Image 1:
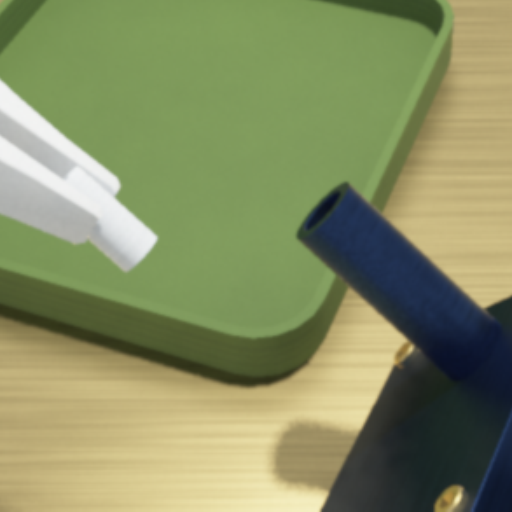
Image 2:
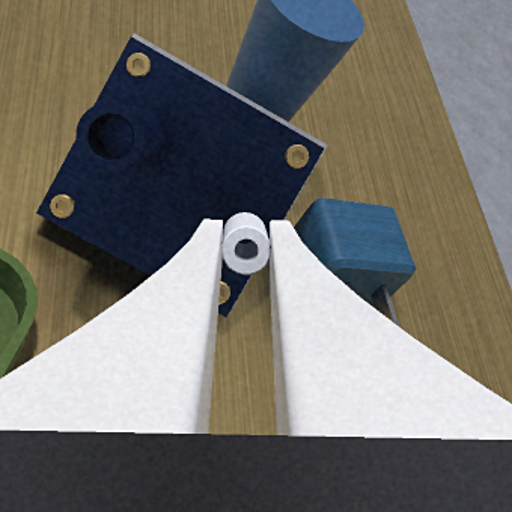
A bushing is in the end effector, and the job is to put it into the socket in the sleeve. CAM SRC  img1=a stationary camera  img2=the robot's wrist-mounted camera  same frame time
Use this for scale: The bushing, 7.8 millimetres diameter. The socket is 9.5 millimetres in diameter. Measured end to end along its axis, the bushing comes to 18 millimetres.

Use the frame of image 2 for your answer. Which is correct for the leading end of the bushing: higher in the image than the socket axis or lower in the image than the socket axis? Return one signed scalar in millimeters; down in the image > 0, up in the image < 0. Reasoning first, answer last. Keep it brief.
Leading end at [244, 233], socket at [110, 137]
Gap along the axis ≈ 22.8 mm
Pushed straight in, it lands at [243, 218]
Its miss has a component of 81.2 px down in the image
Scale that way ≈ 4.73 px/mm
Offset = 81.2 / 4.73 = 17.2 mm
=> 17.2

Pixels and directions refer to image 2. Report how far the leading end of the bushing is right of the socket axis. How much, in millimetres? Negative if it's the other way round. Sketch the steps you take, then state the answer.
Leading end at [244, 233], socket at [110, 137]
Gap along the axis ≈ 22.8 mm
Pushed straight in, it lands at [243, 218]
Its miss has a component of 132.0 px right
Scale that way ≈ 4.74 px/mm
Offset = 132.0 / 4.74 = 27.8 mm
=> 27.8

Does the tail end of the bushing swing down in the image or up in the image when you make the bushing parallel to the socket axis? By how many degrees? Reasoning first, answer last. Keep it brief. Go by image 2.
Leading end at [244, 233]
10 mm back along its center line: [245, 242]
If it were straight, that would be at [245, 242]
The difference has a component of 0.0 px down in the image
At about 5.88 px/mm, that's 0.0 / 5.88 = 0.0 mm
Its tail end leans asin(0.0 / 10) = 0° that way
=> 0°
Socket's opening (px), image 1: [322, 210]
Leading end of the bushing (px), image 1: [141, 254]
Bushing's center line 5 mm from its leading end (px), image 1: [119, 234]
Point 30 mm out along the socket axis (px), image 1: [206, 103]
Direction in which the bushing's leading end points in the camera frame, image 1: [0.71, 0.68, 0.16]
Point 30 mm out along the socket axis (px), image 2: [79, 139]
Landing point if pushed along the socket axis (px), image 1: [238, 341]
